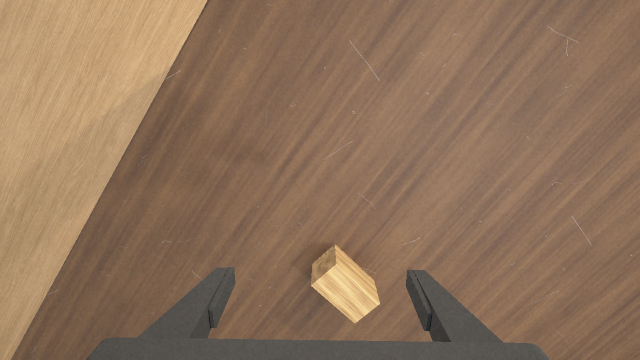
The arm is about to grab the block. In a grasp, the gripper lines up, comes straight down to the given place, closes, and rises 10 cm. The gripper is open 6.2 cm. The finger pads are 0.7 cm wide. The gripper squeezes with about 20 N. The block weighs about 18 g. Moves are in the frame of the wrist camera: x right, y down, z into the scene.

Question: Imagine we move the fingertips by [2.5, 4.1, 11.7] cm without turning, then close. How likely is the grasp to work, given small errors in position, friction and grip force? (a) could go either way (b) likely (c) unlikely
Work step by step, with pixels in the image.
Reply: Open fingertips: [311, 283] and [396, 284]
Their height above the table: 1.6 cm
Way in: clear.
The fingers overlap it by 1.2 cm from their tips.
Width at the pads: 3.6 cm
Once gripped, the pads press on it about 15° from head-on.
Weight: about 18 g
Center of mass: [344, 282], 0.1 cm horizontally from the middle of where it's gripped
The pads can hold that.
Answer: b

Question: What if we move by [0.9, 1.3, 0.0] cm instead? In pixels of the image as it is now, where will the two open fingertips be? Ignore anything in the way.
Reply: [258, 310] and [429, 312]

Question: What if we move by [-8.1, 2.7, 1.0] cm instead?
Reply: [37, 335] and [194, 338]

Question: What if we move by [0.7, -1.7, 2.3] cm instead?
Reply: [265, 220] and [408, 222]

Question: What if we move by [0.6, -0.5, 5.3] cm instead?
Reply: [272, 235] and [389, 236]

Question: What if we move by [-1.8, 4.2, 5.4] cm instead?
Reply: [228, 324] and [345, 326]

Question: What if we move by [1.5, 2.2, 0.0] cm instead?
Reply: [275, 334] and [446, 336]

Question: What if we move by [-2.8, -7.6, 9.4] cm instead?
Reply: [229, 116] and [324, 116]
